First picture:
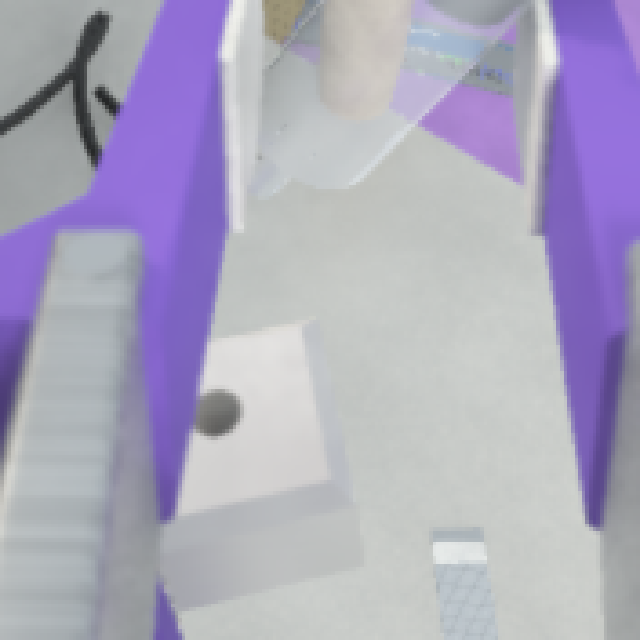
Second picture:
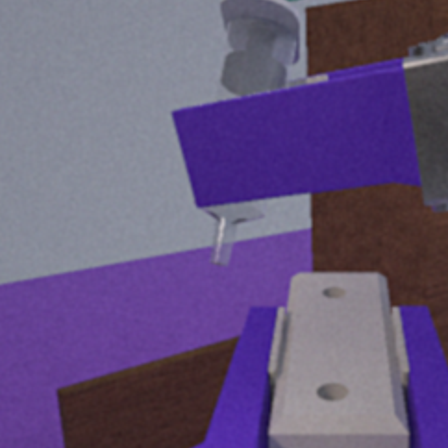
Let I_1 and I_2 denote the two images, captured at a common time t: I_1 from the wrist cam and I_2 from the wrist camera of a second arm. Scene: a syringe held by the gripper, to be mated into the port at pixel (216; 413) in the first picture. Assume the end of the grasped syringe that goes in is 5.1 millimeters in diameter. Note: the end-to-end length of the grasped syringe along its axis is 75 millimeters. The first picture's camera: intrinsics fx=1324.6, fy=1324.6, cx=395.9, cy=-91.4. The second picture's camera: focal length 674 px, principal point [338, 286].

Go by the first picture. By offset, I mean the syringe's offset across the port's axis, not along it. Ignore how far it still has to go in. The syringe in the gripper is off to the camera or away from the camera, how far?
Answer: Away from the camera, 27.2 mm.
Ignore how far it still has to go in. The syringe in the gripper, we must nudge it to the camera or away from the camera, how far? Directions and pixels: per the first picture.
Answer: To the camera, 27.2 mm.
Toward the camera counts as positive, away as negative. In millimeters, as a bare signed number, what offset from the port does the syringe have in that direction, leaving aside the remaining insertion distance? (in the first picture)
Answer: -27.2
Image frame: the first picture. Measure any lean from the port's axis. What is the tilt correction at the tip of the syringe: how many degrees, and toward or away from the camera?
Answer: 12° toward the camera
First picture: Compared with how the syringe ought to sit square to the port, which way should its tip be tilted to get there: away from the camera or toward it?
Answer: Toward it
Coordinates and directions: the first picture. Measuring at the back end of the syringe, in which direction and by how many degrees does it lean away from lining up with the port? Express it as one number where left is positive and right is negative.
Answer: -32°
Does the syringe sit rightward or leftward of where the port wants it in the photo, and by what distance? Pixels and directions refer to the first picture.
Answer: Rightward, 10.1 mm
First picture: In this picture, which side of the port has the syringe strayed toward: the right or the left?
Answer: It has strayed toward the right.
